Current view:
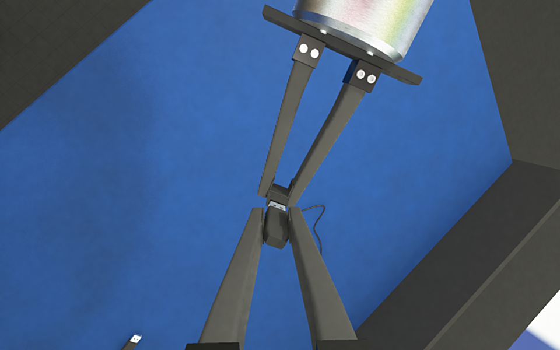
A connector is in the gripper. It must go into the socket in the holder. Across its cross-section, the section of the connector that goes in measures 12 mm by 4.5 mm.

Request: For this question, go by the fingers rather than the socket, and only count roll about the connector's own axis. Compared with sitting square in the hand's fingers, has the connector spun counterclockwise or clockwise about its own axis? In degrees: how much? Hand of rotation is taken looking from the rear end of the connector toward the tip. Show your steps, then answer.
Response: Across its tip, its midline runs from (269, 203) to (284, 208)
Square in the fingers, that would run from (268, 206) to (284, 205)
So it's rolled about 23° clockwise
So: Clockwise, 23°
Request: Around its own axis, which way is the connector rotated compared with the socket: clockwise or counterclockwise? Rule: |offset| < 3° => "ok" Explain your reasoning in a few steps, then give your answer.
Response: Across its tip, its midline runs from (269, 203) to (284, 208)
Matched to the socket, that would run from (269, 203) to (284, 208)
So it's rolled about 0°
So: ok
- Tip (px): (276, 206)
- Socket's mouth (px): (276, 205)
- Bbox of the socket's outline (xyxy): [267, 199, 285, 210]
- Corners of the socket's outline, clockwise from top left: (270, 199), (285, 205), (283, 210), (267, 205)
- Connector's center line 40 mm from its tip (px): (275, 233)
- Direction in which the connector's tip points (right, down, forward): [0.00, -0.33, 0.95]
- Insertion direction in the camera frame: [0.00, -0.33, 0.94]
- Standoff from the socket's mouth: 1.6 mm
